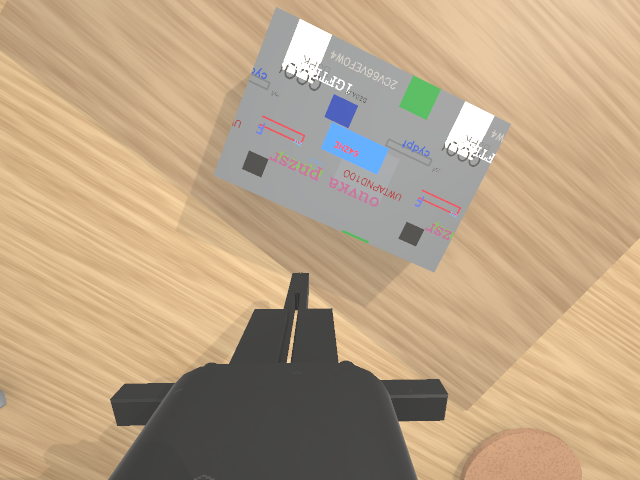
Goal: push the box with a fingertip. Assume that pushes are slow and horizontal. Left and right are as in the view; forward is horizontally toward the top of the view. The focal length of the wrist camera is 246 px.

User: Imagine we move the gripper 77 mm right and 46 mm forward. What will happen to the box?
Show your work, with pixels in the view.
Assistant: The push goes from (301, 280) to (433, 202).
In the view, it goes mostly right.
The center of mass is at (356, 155).
The push's line passes below the center of mass.
Pushing right, below the center of mass, turns it counterclockwise.
Answer: It slides, and turns counterclockwise by about 25° (seen from above).

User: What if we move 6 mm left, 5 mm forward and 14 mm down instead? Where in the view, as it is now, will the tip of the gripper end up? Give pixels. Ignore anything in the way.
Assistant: (293, 267)

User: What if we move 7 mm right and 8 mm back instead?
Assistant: (312, 293)

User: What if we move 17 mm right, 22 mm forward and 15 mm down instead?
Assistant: (328, 240)

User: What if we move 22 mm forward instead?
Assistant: (300, 244)

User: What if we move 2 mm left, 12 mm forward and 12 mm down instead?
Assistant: (298, 255)

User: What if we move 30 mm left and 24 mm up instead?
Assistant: (238, 295)
